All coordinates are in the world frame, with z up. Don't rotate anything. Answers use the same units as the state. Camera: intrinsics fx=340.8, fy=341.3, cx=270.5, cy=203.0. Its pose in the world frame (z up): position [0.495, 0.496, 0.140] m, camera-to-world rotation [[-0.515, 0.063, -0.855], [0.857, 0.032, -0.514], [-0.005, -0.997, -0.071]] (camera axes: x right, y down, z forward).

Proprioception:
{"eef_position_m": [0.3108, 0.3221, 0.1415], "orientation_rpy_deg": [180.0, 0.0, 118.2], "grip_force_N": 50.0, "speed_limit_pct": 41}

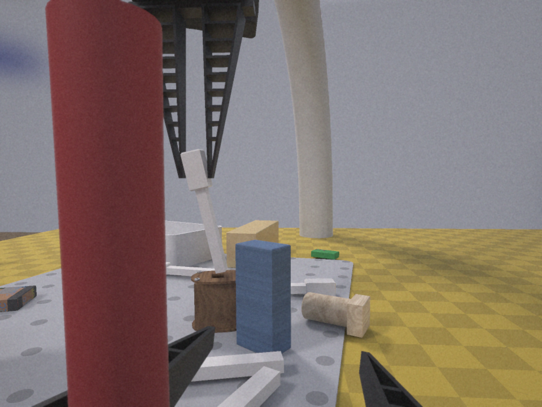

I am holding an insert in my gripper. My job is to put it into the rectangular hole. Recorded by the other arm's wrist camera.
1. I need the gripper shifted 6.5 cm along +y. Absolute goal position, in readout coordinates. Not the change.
[0.3108, 0.3871, 0.1415]
